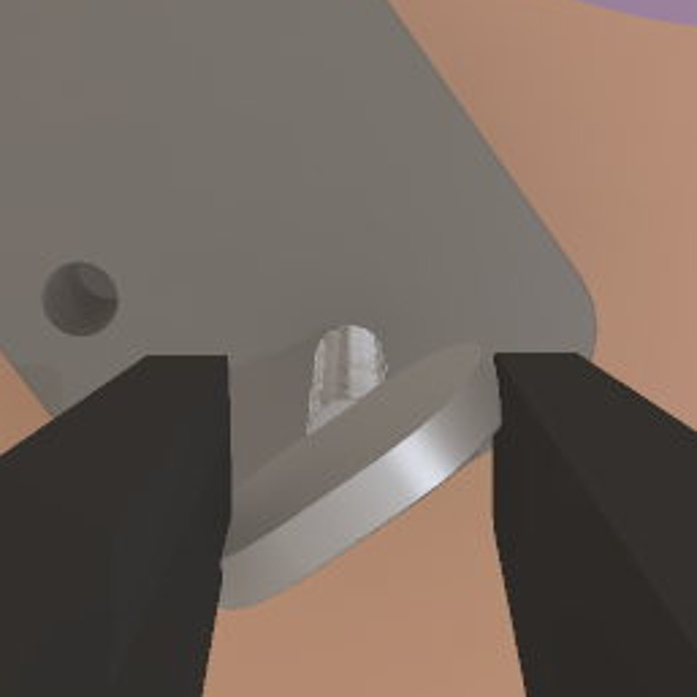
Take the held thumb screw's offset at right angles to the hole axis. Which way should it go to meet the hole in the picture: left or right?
Left
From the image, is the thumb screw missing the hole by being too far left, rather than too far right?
No
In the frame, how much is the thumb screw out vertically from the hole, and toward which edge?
6 mm, toward the bottom edge
